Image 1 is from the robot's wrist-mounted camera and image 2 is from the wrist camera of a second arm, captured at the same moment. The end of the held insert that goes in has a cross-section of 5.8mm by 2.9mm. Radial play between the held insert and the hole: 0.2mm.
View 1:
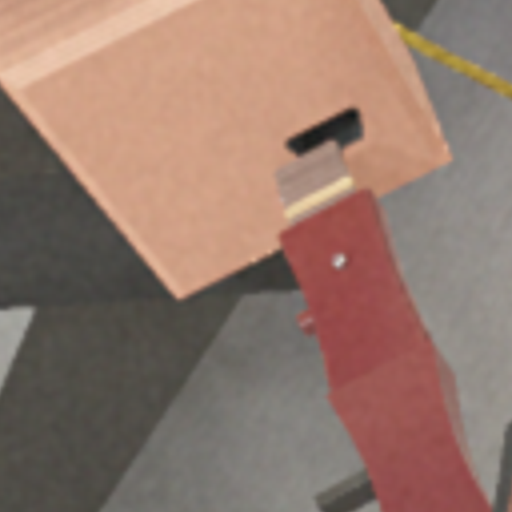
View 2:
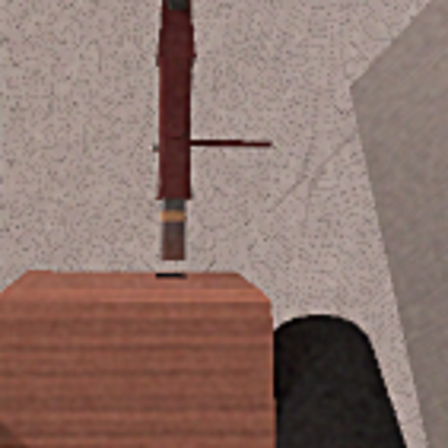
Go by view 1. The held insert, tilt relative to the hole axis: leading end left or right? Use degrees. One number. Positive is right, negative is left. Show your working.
Leading end at (310, 165)
30 mm back along its center line: (416, 452)
If it were straight, that would be at (399, 455)
The difference has a component of 16.7 px right
At about 14.98 px/mm, that's 16.7 / 14.98 = 1.1 mm
Its rear end leans asin(1.1 / 30) = 2° that way, so its leading end points left
So: -2
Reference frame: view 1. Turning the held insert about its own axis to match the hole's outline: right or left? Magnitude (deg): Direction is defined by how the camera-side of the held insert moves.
1 degree left
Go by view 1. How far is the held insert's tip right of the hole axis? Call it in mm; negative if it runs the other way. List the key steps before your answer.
Leading end at (310, 165), hole at (328, 137)
Gap along the axis ≈ 2.0 mm
Pushed straight in, it lands at (305, 150)
Its miss has a component of 25.4 px left
Scale that way ≈ 12.5 px/mm
Offset = 25.4 / 12.5 = 2.0 mm
So: -2.0
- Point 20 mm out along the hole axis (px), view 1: (385, 314)
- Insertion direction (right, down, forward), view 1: [-0.33, -0.58, 0.75]
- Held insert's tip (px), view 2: (172, 260)
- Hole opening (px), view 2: (171, 275)
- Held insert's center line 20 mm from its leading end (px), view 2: (174, 93)
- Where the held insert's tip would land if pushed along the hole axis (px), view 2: (172, 277)
